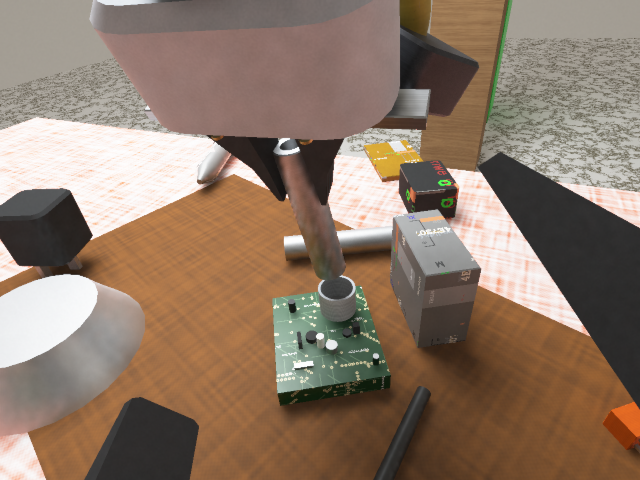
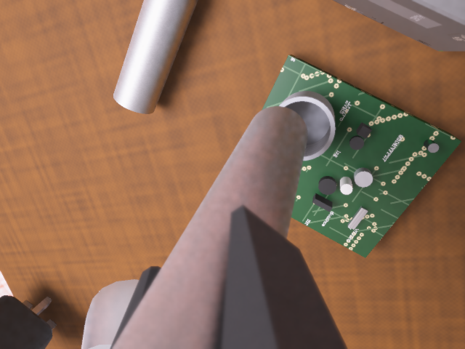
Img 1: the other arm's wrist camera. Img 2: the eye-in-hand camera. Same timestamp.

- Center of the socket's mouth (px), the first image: [336, 287]
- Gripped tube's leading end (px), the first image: [330, 268]
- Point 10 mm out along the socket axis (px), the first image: [335, 274]
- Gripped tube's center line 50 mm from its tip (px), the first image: [308, 200]
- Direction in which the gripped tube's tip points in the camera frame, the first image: [0.24, 0.74, 0.63]
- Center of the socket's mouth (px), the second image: [301, 129]
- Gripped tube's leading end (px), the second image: [277, 134]
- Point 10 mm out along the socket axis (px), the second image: [298, 137]
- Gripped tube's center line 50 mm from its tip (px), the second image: [233, 246]
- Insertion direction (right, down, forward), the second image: [0.27, -0.34, 0.90]
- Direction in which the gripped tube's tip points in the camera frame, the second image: [0.28, -0.51, 0.81]
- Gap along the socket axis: 10.2 mm
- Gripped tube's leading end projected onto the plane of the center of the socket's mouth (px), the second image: [282, 127]
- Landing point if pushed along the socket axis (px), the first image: [331, 281]
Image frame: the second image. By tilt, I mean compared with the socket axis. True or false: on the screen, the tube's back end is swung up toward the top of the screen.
False
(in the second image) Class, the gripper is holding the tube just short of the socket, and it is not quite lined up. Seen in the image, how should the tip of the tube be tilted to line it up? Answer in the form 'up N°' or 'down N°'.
down 11°
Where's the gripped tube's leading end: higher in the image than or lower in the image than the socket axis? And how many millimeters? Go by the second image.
Higher, 0.4 mm
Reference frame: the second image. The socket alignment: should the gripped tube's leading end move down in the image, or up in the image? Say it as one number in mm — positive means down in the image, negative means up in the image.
0.4
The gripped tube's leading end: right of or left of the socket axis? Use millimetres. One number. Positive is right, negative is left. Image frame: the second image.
-6.3
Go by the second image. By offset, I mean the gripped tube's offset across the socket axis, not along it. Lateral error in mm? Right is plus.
-6.3 mm
